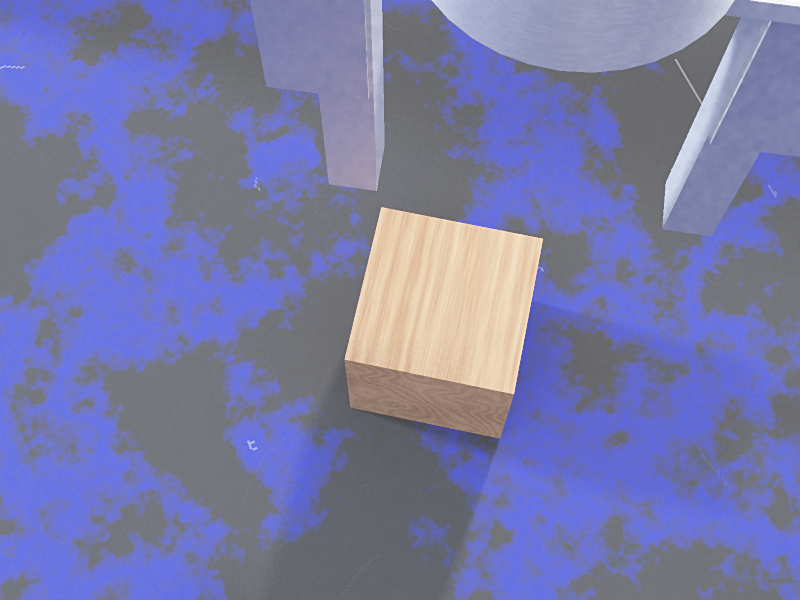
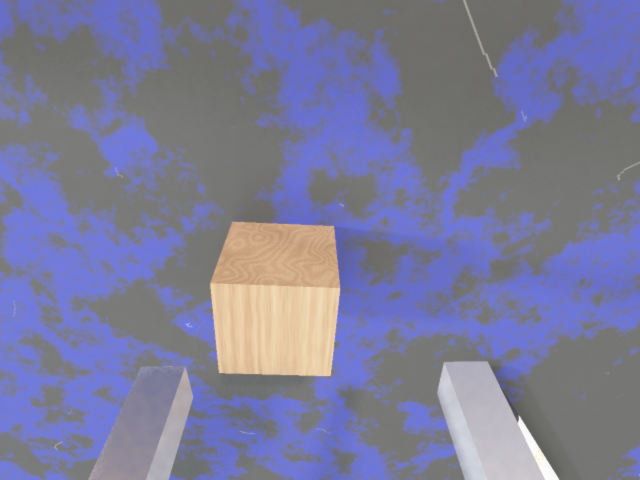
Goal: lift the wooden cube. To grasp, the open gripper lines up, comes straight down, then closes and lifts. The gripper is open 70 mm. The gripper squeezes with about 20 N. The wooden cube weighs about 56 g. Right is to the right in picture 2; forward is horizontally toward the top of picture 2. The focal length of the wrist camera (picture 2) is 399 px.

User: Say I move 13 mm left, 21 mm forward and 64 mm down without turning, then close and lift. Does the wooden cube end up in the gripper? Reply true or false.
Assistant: false
